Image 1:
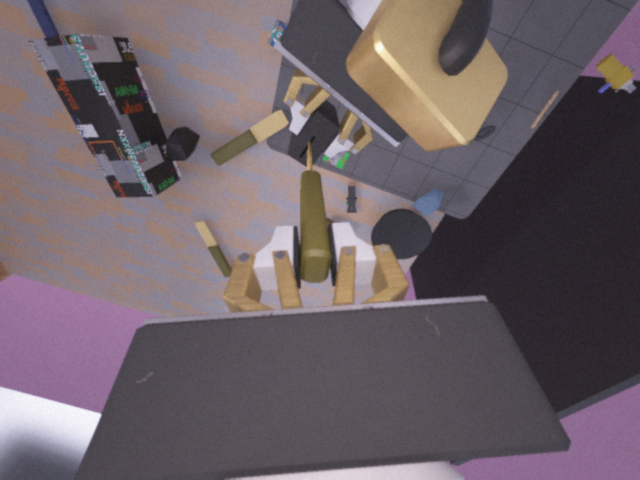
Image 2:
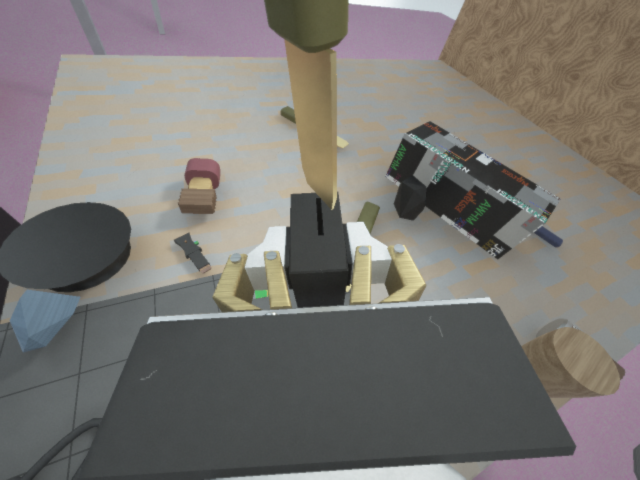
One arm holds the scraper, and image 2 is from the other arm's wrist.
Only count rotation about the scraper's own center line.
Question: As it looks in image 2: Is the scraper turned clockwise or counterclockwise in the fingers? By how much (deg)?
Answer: 7° clockwise
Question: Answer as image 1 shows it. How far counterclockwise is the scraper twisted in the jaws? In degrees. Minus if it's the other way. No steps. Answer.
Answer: -7
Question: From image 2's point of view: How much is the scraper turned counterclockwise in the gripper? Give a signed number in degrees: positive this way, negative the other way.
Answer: -7
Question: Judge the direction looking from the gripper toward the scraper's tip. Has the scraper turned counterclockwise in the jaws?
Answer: no
